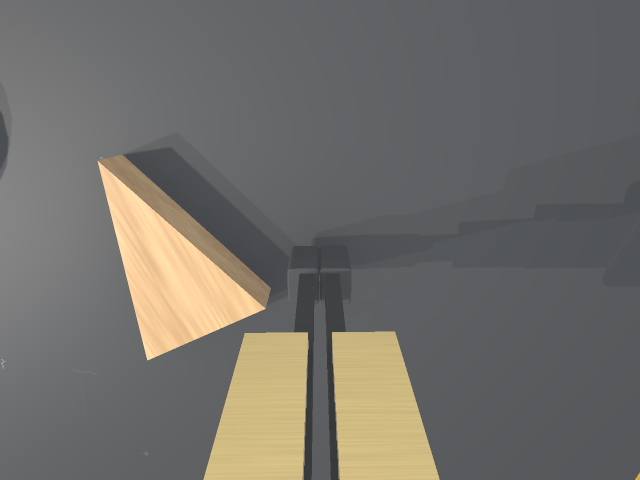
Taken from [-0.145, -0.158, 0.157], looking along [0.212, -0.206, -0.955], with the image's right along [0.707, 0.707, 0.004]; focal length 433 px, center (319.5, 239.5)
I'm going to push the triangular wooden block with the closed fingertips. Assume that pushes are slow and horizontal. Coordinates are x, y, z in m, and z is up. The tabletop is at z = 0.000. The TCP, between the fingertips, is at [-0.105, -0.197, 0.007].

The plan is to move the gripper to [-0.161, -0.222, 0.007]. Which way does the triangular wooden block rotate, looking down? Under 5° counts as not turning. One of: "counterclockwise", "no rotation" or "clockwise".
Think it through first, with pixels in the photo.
The push goes from [319, 261] to [158, 205].
In the photo, it goes mostly left.
The center of mass is at [180, 272].
The push's line passes above the center of mass.
Pushing left, above the center of mass, turns it counterclockwise.
Answer: counterclockwise

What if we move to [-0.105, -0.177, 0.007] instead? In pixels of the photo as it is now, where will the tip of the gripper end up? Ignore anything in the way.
[358, 225]

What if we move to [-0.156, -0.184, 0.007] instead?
[240, 136]
